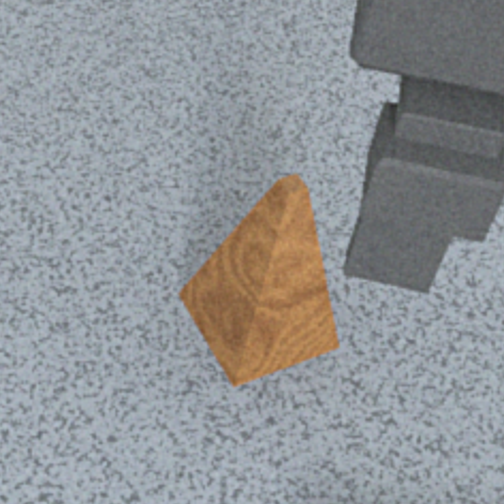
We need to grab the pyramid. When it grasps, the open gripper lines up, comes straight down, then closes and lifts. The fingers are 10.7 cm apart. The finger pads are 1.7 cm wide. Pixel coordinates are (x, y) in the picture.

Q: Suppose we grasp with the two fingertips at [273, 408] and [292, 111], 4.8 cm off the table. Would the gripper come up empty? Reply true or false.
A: false
